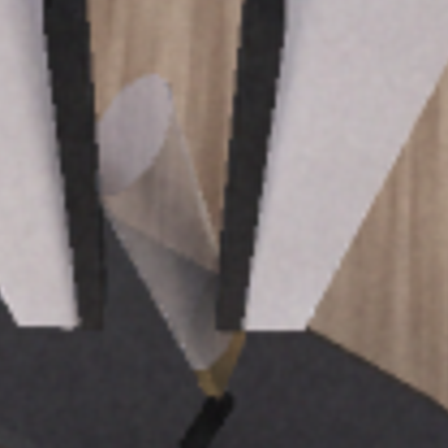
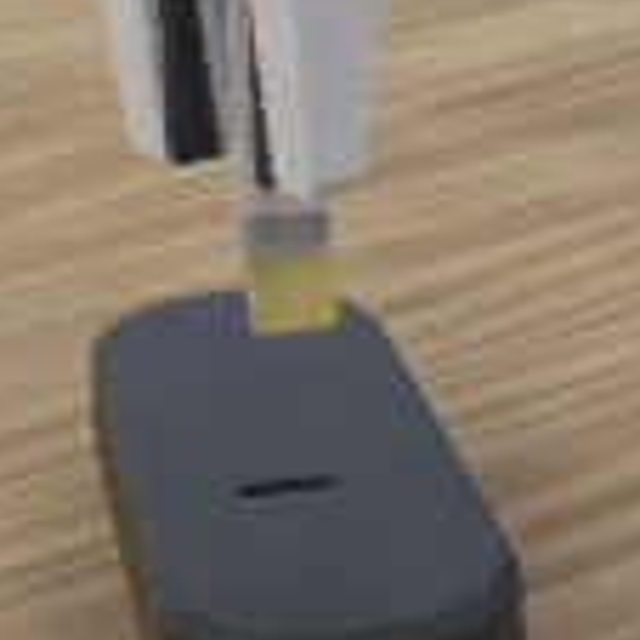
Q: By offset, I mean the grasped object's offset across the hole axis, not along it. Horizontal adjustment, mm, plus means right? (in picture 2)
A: -1 mm
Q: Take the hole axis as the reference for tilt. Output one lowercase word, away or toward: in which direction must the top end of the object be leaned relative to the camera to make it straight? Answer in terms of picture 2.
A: toward
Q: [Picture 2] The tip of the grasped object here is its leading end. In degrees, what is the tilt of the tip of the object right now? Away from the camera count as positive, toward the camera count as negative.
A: -16°
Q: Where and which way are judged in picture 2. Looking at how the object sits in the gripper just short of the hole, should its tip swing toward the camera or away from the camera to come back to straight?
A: Its tip should swing 16° away from the camera.
